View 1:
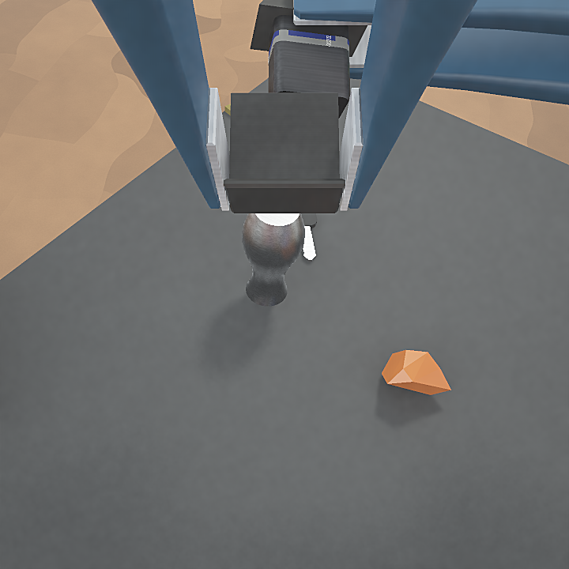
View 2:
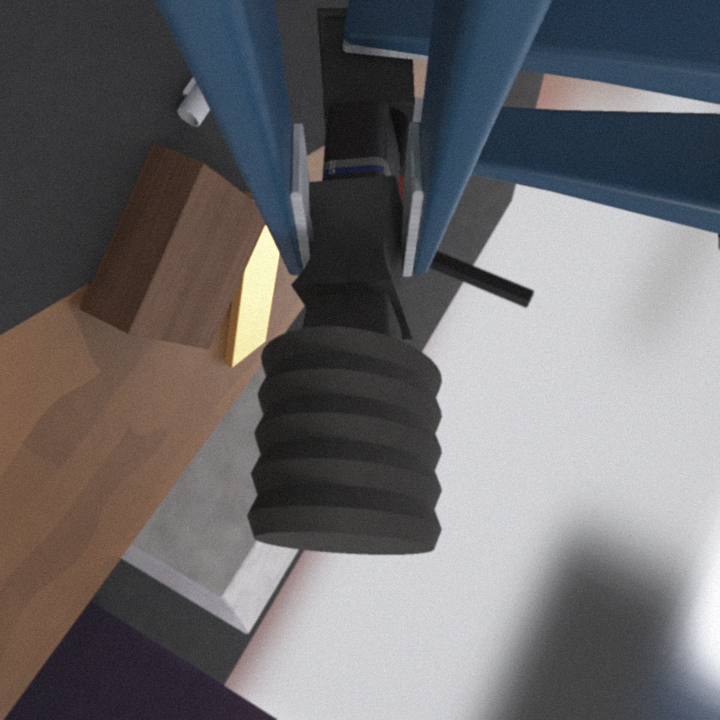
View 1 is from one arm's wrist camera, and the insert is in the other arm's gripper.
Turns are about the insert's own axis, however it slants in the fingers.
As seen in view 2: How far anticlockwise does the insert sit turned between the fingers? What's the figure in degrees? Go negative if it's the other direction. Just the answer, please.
10.8
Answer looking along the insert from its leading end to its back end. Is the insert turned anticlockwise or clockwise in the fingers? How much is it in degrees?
clockwise, 10.8°
